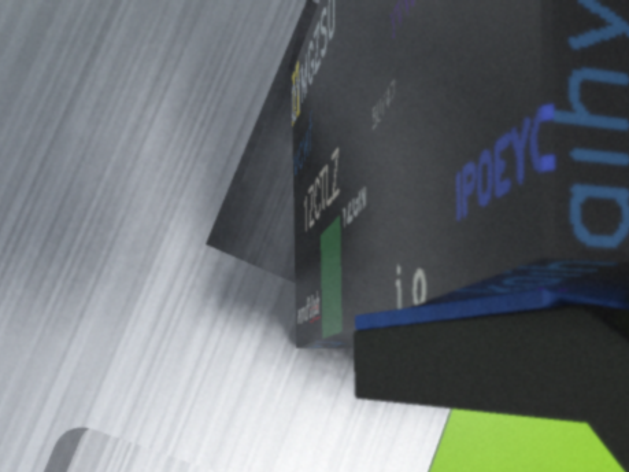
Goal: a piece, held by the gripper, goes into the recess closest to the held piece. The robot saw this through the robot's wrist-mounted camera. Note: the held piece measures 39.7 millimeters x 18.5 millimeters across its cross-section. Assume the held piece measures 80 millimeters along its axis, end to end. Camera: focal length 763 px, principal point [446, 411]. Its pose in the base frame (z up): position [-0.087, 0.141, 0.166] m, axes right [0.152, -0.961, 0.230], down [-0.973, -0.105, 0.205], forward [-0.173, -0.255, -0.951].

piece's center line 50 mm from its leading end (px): [481, 95]

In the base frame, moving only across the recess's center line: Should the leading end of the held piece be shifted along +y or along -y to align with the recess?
+y
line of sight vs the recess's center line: 21°

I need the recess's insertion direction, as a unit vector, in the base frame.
[-0.21, 0.06, -0.98]

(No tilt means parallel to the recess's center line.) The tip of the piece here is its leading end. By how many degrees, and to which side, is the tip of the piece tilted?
2° to the left

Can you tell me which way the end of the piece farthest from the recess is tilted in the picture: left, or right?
Right

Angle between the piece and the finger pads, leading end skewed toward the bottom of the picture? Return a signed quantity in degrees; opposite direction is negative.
-1
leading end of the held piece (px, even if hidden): [354, 217]

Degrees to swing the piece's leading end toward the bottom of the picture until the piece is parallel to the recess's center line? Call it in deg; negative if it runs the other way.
1

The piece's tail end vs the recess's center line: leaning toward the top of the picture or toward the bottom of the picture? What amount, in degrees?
down, 1°
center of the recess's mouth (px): [319, 149]

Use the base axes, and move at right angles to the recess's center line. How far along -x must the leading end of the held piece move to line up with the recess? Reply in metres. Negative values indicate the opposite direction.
-0.0096
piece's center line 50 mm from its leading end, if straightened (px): [466, 81]

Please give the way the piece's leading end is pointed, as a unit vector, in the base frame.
[-0.19, 0.09, -0.98]
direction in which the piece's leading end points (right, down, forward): [-0.34, -0.02, 0.94]

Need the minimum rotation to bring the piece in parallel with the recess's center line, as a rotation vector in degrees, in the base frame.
[-2, 1, 0]
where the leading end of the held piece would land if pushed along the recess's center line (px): [352, 219]

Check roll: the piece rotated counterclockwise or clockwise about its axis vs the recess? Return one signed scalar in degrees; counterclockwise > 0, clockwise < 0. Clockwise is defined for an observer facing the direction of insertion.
22

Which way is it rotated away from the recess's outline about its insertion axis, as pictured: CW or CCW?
CCW

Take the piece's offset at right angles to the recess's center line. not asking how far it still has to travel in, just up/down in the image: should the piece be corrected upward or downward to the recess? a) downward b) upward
b

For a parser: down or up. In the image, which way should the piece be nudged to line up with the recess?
up
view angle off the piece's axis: 18°
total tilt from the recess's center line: 2°
